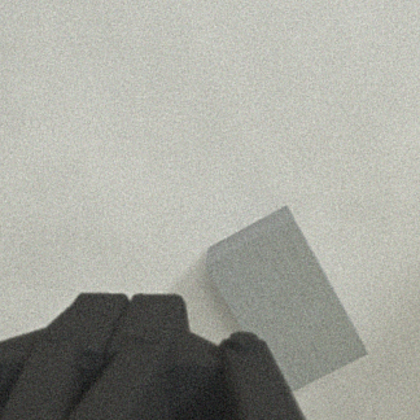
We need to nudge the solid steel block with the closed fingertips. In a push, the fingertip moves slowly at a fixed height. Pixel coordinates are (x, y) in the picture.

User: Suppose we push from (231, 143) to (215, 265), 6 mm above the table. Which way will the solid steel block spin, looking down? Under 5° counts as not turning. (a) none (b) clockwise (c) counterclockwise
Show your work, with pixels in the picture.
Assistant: In the picture, it goes mostly down.
The center of mass is at (284, 298). Projected to the push's height, it's at (283, 291).
The push's line passes left of the center of mass.
Pushing down, left of the center of mass, turns it counterclockwise.
Answer: c
